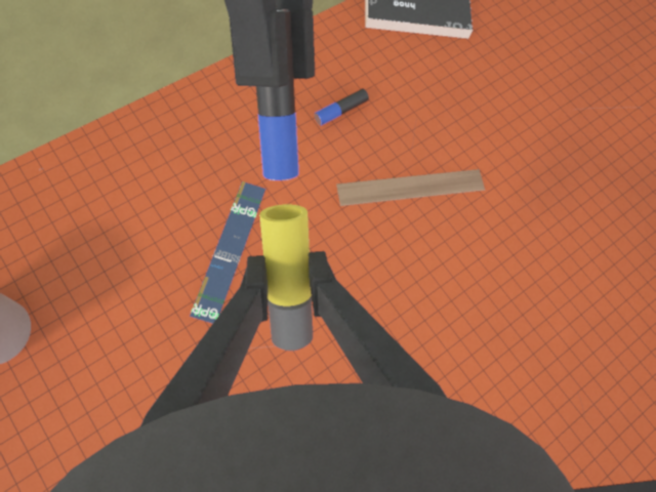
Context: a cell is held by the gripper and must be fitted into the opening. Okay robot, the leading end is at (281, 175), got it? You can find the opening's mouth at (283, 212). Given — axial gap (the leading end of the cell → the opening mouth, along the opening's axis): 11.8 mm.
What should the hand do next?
It's lined up and straight, so guide it straight in.
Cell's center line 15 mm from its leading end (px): (277, 124)
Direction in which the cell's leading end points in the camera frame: [0.03, 0.90, 0.43]
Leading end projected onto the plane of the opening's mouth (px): (283, 212)
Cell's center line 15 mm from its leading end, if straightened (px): (277, 124)
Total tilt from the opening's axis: 0°
